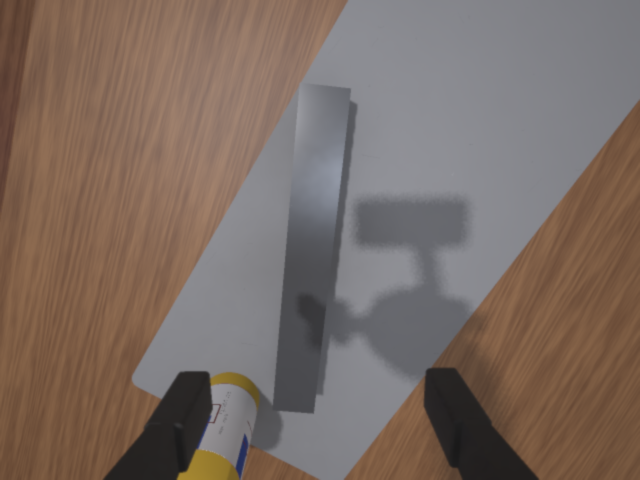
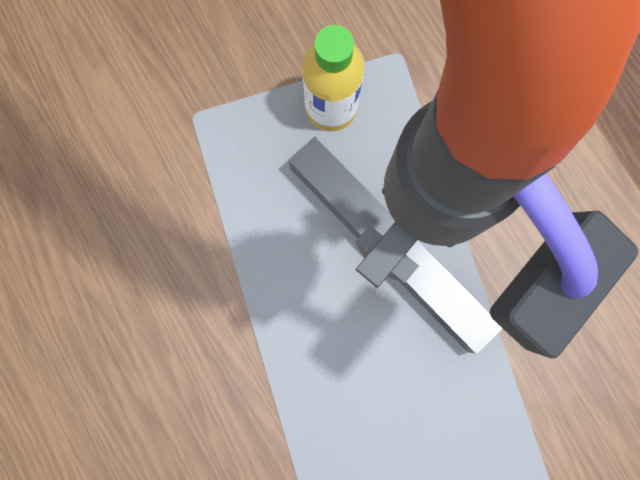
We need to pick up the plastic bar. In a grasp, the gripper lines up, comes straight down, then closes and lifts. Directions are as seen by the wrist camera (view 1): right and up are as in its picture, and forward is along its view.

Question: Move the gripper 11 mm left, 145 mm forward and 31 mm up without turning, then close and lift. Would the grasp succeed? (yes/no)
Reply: yes

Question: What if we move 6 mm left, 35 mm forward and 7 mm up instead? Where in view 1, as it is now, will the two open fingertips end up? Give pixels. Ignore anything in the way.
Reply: (223, 336) and (382, 334)

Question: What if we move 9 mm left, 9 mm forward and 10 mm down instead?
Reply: (194, 408) and (389, 405)

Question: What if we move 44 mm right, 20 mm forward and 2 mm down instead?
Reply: (353, 370) and (530, 368)

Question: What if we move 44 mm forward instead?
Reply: (243, 346) and (393, 344)
